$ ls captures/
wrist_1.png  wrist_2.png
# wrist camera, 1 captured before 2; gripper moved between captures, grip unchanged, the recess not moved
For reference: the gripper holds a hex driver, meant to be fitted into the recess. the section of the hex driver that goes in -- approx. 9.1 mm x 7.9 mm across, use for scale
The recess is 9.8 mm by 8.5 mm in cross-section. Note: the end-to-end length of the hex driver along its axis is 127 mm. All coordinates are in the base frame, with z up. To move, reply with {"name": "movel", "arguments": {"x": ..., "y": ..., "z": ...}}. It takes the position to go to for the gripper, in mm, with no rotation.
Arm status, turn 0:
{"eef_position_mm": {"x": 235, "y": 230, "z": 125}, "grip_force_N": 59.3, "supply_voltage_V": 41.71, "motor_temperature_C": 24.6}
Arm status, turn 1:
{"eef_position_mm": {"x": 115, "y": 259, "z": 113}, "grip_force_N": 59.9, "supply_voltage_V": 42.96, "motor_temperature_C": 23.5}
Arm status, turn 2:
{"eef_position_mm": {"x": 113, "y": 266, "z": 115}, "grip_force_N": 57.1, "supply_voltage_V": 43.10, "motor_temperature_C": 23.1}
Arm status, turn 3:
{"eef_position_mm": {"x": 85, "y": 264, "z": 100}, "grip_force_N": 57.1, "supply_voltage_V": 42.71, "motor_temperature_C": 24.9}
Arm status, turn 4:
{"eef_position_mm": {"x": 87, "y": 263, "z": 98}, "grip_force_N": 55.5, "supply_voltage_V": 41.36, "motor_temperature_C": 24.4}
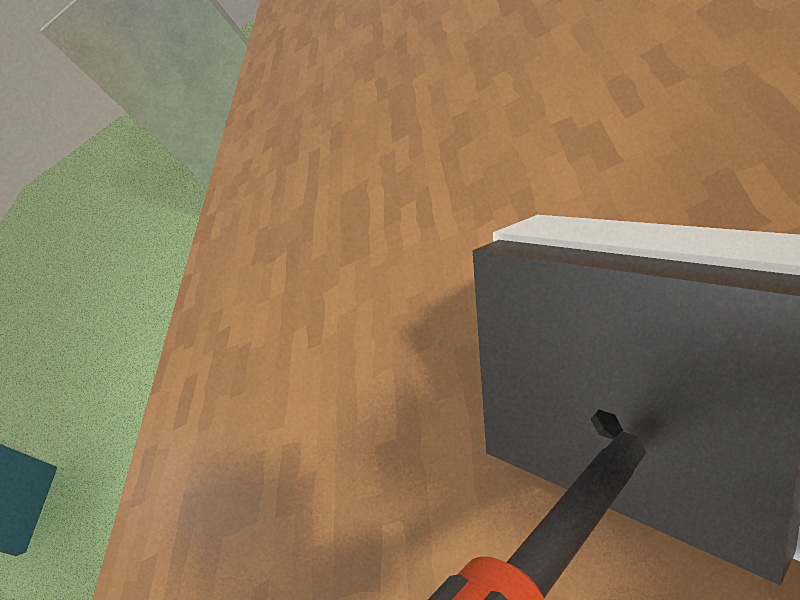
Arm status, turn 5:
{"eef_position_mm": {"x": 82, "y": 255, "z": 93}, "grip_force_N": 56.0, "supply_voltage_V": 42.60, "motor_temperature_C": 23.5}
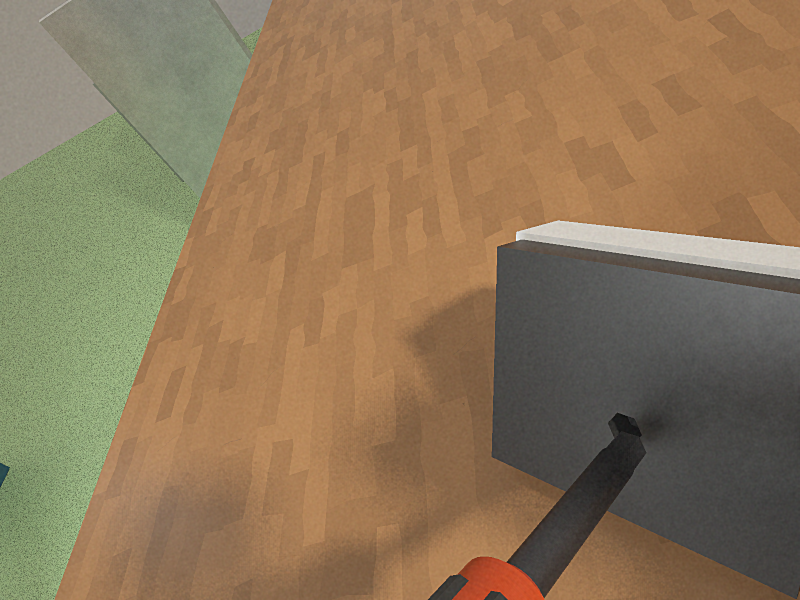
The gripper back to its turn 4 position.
{"name": "movel", "arguments": {"x": 87, "y": 263, "z": 98}}
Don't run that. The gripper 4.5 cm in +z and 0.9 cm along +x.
{"name": "movel", "arguments": {"x": 91, "y": 255, "z": 138}}
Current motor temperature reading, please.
23.5 C
